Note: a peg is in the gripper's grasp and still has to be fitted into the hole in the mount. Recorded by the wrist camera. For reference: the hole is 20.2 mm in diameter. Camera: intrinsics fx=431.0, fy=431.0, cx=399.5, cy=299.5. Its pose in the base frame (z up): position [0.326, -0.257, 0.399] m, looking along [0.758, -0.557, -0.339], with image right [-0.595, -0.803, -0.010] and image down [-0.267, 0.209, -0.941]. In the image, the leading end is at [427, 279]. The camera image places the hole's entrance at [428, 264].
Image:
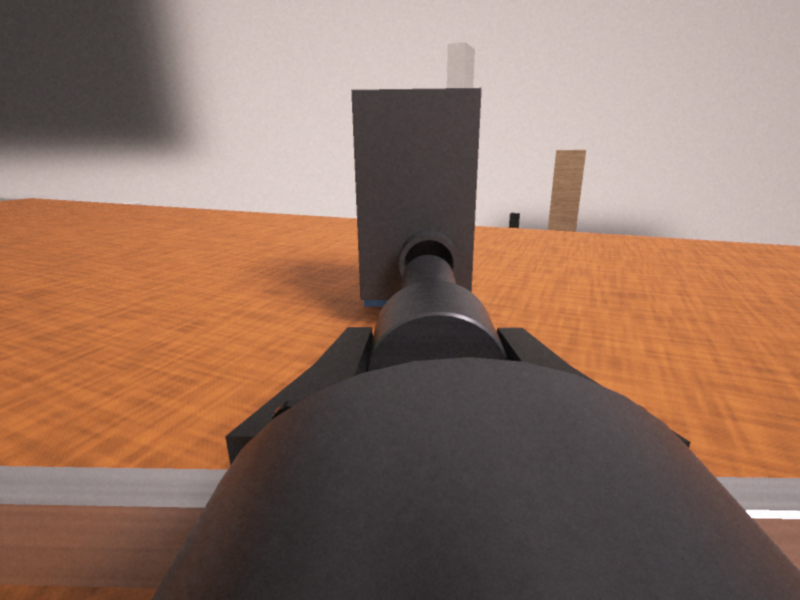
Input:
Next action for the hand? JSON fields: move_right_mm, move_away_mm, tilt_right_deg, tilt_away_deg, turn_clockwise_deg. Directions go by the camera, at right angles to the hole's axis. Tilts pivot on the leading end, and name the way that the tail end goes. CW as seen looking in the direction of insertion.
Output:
{"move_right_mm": 1.0, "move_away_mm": 0.9, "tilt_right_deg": 0, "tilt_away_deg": 0, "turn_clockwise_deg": 0}
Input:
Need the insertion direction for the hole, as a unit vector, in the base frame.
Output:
[0.78, -0.62, 0.00]
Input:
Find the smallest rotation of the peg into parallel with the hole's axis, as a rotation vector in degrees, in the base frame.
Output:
[0, 0, 0]
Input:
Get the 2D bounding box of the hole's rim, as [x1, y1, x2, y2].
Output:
[404, 240, 453, 287]
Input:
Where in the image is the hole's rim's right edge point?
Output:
[453, 261]
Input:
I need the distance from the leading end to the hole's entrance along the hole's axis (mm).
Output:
23.2 mm
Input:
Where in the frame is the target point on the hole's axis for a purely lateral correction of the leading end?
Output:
[430, 281]
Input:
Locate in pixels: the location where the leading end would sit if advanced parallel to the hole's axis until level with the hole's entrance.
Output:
[426, 262]
